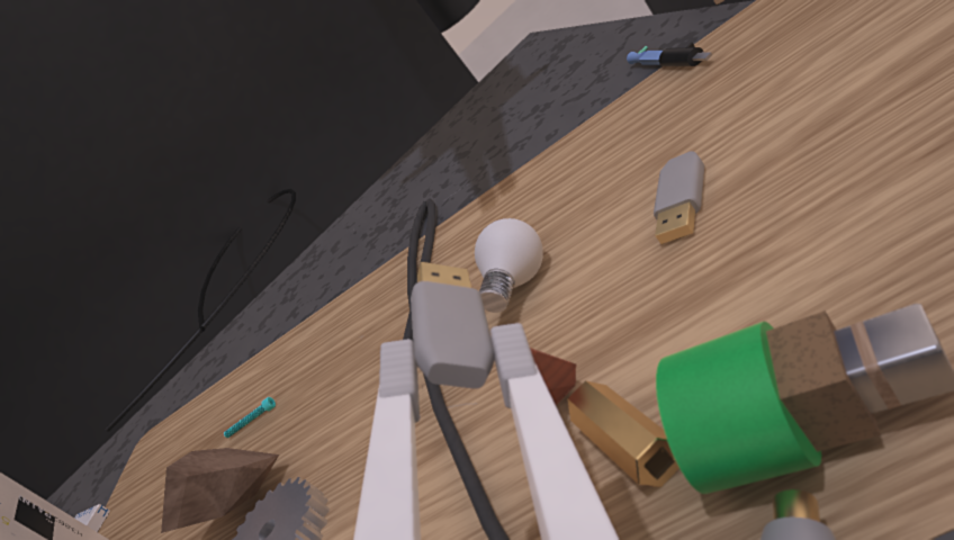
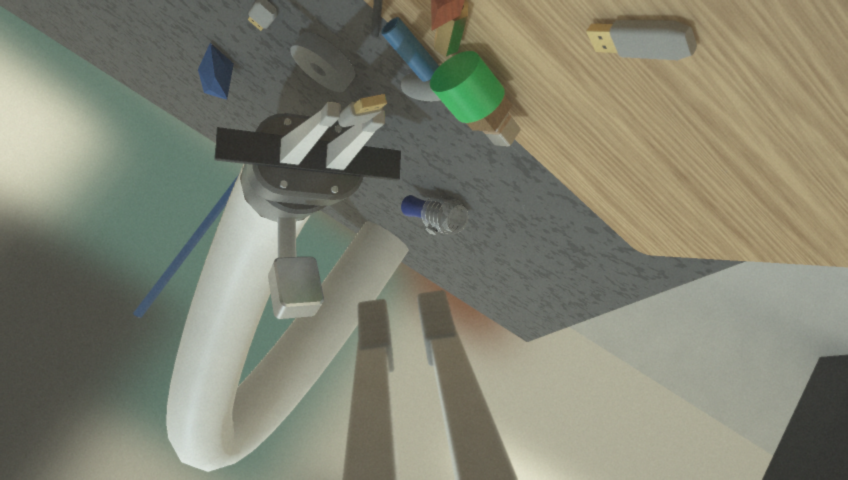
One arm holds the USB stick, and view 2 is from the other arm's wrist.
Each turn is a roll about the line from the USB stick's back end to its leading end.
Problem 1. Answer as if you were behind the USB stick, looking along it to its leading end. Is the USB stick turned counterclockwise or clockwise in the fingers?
clockwise
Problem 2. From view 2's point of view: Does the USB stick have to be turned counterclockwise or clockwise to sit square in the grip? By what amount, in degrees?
19.2 deg clockwise
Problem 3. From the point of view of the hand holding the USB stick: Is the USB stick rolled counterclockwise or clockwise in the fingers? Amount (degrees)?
19.2 deg clockwise
